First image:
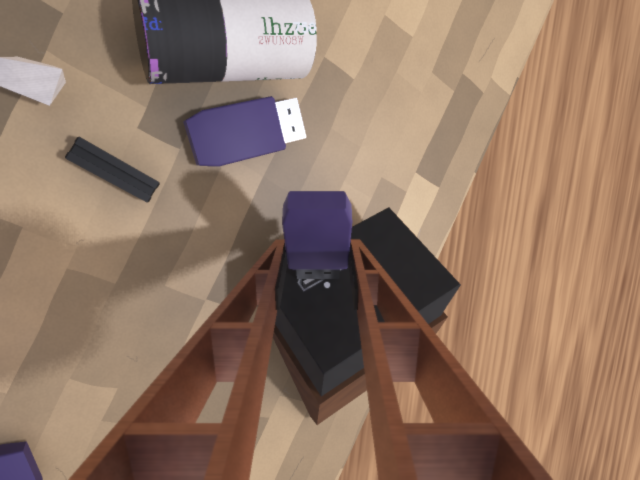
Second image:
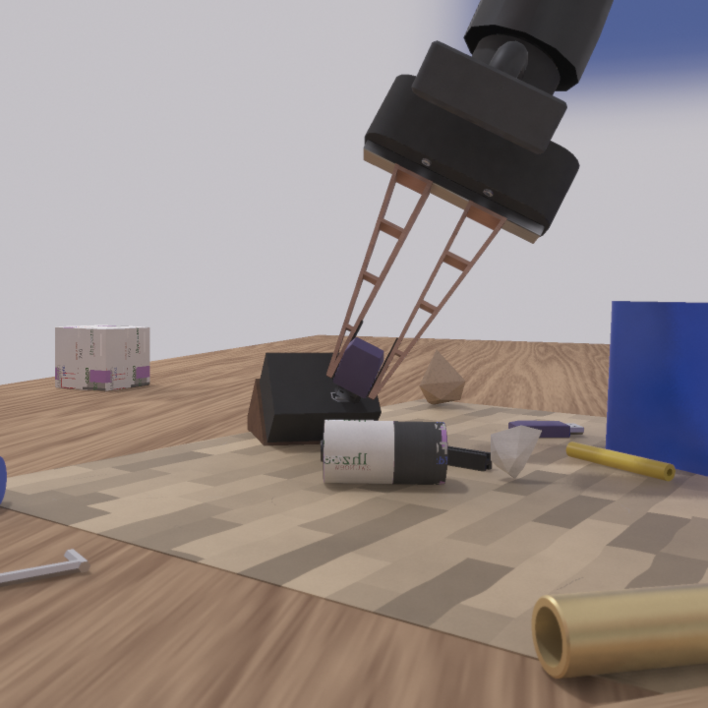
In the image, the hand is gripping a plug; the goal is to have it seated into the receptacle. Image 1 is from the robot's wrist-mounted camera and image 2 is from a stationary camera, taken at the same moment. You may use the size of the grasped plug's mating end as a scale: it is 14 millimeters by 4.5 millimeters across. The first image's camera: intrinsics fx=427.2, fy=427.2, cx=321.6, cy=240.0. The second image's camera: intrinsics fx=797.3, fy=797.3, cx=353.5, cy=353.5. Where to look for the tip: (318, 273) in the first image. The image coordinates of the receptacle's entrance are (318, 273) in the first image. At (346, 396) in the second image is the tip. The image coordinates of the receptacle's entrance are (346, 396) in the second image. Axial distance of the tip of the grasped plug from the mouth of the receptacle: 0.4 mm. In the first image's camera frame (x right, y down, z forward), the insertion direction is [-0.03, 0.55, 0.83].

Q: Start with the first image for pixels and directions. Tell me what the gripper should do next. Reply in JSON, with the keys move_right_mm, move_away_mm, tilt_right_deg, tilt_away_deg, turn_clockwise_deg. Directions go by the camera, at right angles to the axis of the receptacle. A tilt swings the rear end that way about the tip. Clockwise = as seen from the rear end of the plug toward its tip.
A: {"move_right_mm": 0.1, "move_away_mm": 0.0, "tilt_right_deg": 2, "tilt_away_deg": 1, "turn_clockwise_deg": -33}
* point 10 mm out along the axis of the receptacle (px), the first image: (319, 258)
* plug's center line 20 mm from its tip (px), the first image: (317, 241)
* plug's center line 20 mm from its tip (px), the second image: (356, 372)
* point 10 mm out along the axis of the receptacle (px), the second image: (350, 385)
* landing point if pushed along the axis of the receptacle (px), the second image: (346, 396)
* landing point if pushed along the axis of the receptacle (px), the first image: (318, 273)
